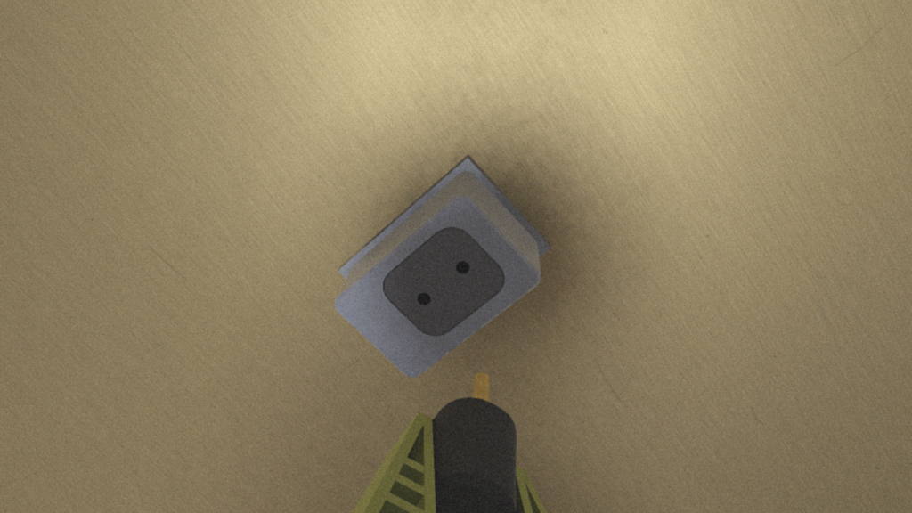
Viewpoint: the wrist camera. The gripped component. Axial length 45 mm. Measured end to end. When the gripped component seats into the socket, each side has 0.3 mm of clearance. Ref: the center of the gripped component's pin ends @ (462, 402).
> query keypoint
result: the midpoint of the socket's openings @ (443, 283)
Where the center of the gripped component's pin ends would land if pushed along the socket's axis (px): (474, 285)
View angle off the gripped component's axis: 38 degrees
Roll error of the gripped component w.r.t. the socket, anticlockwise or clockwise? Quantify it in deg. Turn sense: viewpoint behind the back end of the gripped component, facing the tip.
15 degrees anticlockwise
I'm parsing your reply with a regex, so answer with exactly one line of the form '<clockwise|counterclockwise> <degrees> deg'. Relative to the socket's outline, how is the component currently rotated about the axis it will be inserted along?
counterclockwise 15 deg
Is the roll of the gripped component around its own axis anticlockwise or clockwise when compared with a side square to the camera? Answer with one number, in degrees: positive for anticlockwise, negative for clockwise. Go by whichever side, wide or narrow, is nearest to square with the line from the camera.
-27
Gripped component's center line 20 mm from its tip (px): (455, 454)
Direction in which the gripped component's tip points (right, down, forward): [0.08, -0.44, 0.89]
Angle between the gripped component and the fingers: 8 degrees
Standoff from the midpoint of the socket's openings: 71 mm
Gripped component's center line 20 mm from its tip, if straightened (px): (457, 451)
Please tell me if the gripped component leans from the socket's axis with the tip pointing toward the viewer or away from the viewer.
Toward
